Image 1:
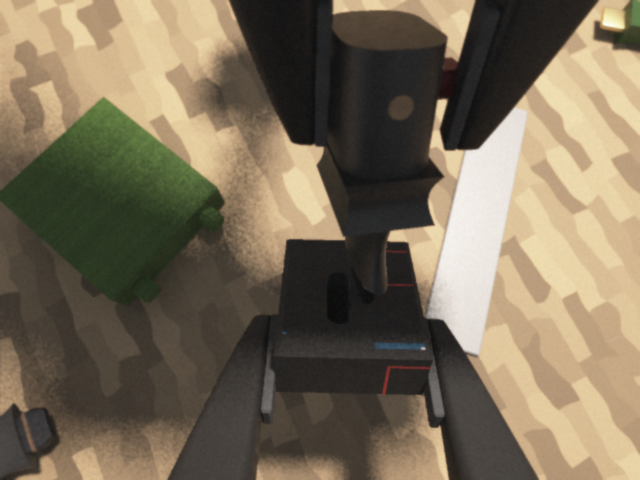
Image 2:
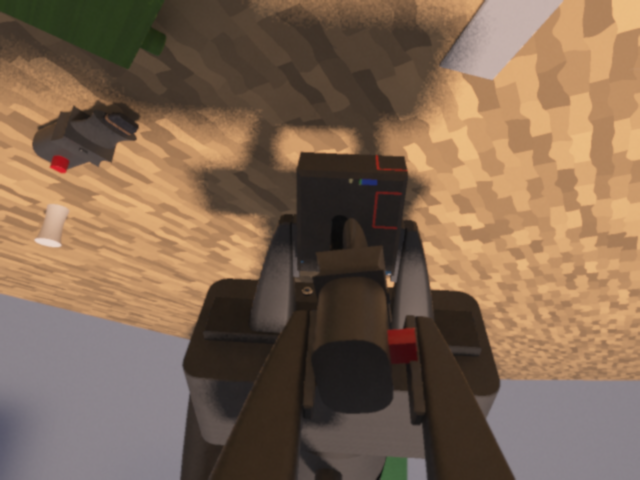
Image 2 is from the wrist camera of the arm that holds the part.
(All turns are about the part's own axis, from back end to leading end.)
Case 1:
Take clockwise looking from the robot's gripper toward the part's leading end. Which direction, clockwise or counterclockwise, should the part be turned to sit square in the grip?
Clockwise

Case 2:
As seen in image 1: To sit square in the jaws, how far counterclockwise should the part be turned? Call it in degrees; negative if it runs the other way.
-11.6

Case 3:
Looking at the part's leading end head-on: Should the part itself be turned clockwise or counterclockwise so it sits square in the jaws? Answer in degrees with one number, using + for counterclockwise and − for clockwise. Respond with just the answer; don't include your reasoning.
+11.6

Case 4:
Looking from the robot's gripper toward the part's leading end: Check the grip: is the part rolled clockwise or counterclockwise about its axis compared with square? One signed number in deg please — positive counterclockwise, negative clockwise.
+11.6
